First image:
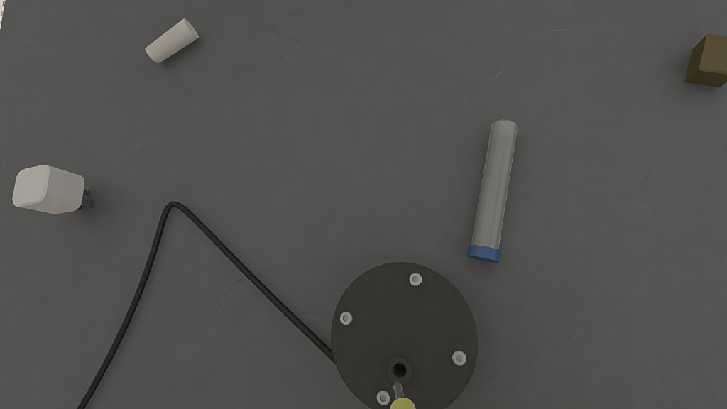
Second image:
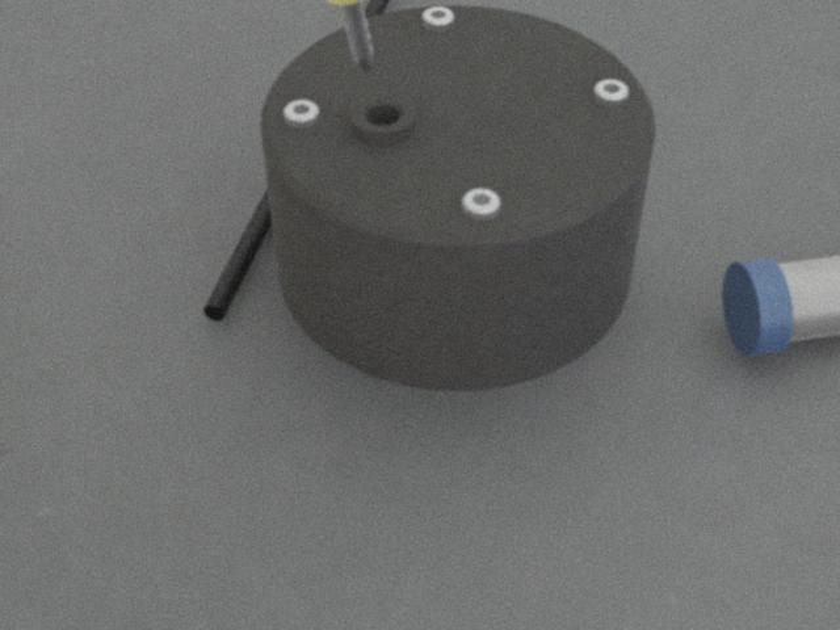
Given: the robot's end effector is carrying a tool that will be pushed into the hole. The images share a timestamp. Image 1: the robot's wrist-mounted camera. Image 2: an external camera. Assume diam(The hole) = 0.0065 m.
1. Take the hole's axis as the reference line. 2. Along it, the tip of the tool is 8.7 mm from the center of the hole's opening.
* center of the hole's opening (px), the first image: (399, 370)
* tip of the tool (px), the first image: (396, 380)
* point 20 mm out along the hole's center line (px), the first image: (391, 380)
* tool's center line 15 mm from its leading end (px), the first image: (400, 397)
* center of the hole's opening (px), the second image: (382, 112)
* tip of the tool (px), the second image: (367, 75)
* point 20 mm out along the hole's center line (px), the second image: (379, 15)
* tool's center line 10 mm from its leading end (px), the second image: (359, 39)
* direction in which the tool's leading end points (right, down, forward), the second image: [0.10, 0.43, 0.90]
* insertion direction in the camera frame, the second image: [0.00, 0.70, 0.72]
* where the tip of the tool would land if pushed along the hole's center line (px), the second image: (369, 115)
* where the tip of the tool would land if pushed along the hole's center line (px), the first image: (399, 376)

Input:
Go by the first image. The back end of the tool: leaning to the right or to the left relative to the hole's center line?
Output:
right

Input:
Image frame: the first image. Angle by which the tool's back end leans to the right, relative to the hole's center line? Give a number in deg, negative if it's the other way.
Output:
15

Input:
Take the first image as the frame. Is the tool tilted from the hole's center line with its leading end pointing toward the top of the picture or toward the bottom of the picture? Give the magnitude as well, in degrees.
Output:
13° up

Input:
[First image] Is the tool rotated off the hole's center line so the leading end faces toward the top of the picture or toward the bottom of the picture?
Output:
up

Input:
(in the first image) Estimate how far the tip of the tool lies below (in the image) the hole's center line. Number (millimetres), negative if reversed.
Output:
2.6

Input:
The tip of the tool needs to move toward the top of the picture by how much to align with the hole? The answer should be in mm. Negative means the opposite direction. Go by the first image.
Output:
2.6

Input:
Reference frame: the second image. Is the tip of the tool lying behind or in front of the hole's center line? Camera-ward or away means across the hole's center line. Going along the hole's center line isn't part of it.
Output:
in front

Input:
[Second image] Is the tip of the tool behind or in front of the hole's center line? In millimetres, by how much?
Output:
0.9 mm in front
